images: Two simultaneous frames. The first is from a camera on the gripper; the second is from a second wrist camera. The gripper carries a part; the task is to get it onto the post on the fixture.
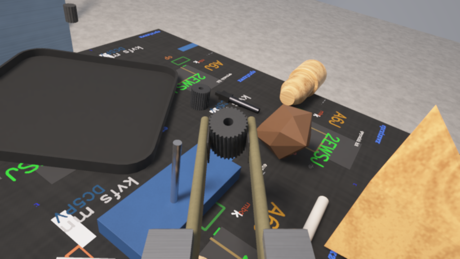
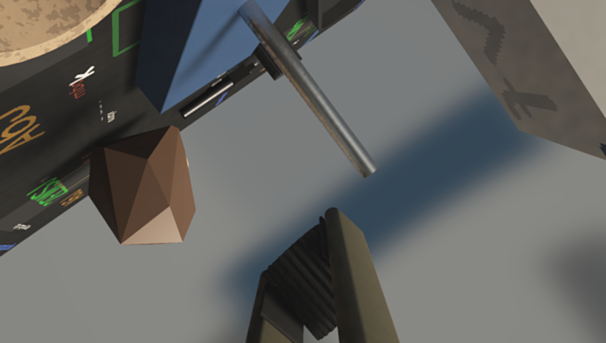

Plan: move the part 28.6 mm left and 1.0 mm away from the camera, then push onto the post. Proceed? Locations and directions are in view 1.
Not yet. Swing the part's back end 7.8° right and 17.2° away from the camera, pivoting on its leading end. Then make that move, and slide it straight on.
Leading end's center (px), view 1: (228, 144)
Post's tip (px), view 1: (177, 142)
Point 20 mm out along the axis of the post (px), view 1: (179, 113)
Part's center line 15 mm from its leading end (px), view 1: (228, 128)
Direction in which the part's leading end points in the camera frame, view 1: [0.00, 0.59, 0.81]
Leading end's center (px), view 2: (291, 249)
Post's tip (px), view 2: (370, 172)
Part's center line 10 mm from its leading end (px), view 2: (316, 278)
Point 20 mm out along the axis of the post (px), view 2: (415, 232)
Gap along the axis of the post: 4.2 mm
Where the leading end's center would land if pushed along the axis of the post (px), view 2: (281, 237)
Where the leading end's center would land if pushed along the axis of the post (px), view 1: (227, 149)
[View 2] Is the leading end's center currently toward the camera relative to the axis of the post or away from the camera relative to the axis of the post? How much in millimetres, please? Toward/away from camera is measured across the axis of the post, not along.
3.4 mm away
